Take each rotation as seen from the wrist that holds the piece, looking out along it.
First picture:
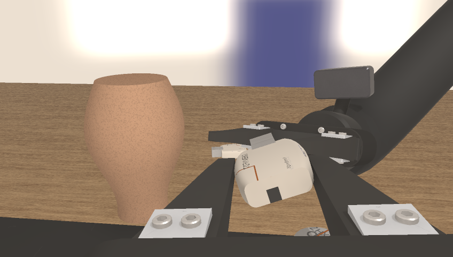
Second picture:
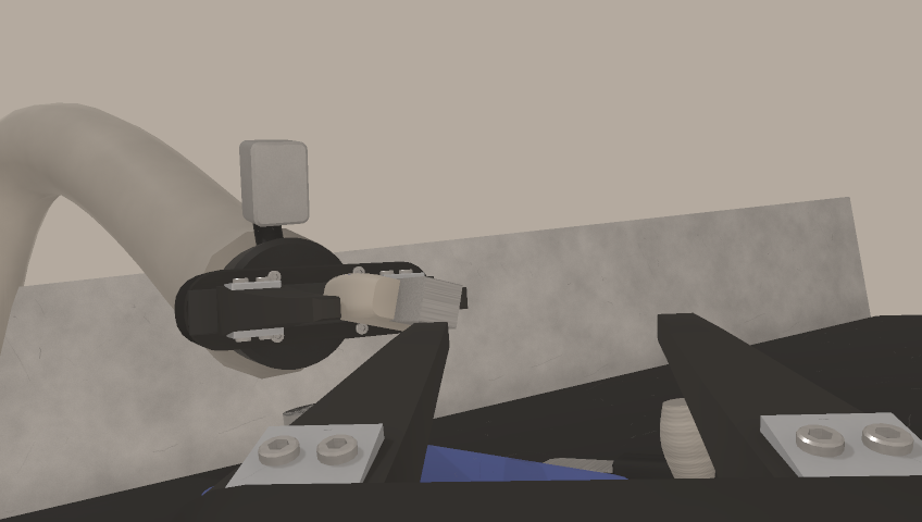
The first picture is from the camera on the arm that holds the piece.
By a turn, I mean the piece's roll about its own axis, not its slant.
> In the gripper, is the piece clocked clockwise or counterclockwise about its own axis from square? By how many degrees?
14° counterclockwise
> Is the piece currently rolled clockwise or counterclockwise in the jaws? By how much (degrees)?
14° counterclockwise
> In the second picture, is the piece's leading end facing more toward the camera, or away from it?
toward
